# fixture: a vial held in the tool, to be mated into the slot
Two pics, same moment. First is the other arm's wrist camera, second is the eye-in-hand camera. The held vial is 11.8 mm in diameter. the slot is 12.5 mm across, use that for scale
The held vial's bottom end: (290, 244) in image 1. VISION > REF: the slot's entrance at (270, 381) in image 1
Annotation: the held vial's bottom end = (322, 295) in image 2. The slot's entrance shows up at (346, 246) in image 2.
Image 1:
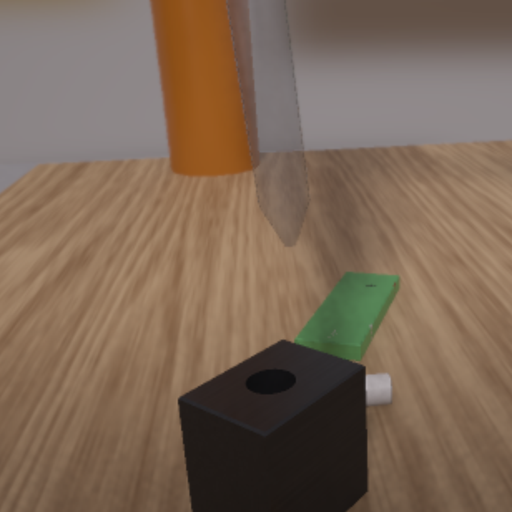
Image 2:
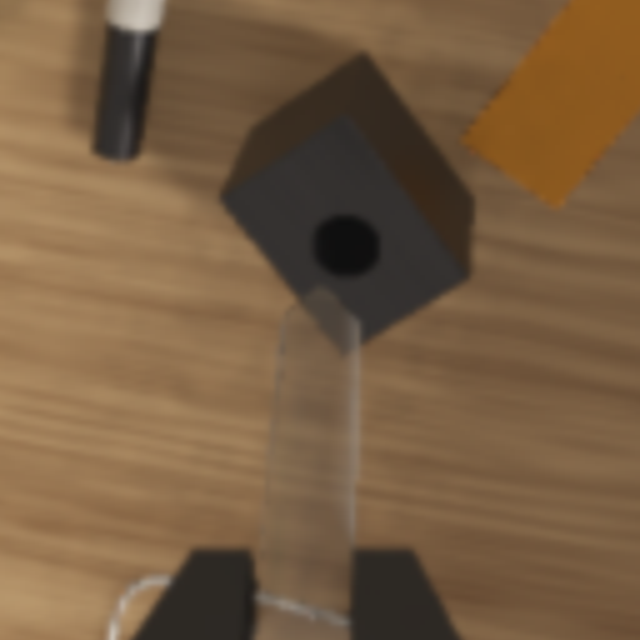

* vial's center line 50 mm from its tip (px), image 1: (259, 22)
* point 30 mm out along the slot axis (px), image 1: (262, 268)
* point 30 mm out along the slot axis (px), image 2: (328, 321)
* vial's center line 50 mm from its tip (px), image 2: (310, 494)
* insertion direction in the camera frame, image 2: [0.08, -0.51, 0.86]
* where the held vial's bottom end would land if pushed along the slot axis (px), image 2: (343, 209)
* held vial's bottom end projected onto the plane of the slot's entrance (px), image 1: (298, 375)
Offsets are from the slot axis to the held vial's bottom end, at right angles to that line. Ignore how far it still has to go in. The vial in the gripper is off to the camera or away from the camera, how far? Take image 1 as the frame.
Away from the camera, 1.7 mm.
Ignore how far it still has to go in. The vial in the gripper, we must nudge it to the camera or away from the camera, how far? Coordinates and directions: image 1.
To the camera, 1.7 mm.
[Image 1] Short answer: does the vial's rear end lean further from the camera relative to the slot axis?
no
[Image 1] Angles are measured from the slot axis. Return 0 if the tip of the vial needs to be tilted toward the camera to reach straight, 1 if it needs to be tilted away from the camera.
0
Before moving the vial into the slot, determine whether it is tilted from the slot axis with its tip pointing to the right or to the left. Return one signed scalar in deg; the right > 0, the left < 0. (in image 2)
-5
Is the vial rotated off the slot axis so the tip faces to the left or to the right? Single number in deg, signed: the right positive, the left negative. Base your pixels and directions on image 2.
-5
